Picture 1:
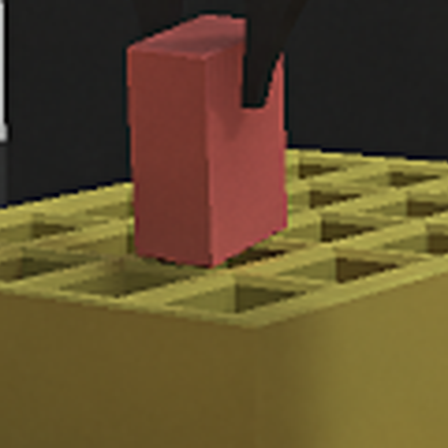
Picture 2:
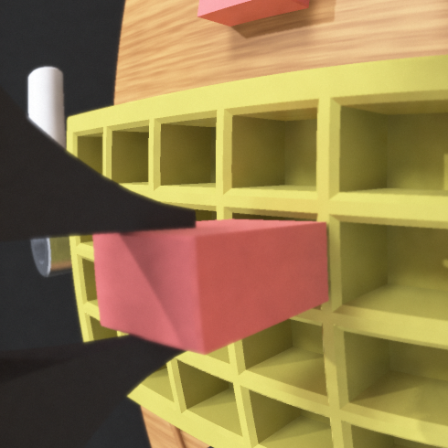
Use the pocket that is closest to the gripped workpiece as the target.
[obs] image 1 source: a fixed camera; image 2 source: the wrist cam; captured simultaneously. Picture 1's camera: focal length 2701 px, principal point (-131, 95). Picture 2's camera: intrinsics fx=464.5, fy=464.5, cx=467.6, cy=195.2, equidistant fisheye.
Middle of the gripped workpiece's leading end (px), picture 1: (212, 243)
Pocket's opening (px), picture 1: (226, 251)
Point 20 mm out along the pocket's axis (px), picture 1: (226, 166)
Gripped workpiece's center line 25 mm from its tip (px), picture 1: (208, 140)
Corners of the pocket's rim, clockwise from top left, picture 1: (144, 256), (228, 236), (307, 245), (225, 266)
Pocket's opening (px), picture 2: (267, 255)
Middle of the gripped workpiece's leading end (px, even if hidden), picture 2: (277, 258)
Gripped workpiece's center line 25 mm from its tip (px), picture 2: (219, 270)
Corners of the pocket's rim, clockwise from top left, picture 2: (227, 213), (312, 220), (315, 302), (231, 284)
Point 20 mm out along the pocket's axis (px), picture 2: (216, 267)
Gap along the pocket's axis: 2.9 mm
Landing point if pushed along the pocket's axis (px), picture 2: (284, 256)
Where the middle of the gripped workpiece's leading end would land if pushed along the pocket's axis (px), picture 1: (212, 255)
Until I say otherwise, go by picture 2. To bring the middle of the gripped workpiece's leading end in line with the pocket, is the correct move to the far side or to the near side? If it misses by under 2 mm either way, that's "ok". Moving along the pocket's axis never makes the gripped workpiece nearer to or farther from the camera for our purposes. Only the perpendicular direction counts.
Far side
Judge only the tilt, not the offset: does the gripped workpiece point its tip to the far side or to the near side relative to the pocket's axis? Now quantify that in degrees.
9° to the far side
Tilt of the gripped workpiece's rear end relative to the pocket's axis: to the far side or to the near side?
Near side
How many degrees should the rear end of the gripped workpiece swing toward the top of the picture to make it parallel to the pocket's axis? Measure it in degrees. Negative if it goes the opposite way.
-1
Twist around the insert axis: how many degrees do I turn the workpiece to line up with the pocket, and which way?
2°, clockwise
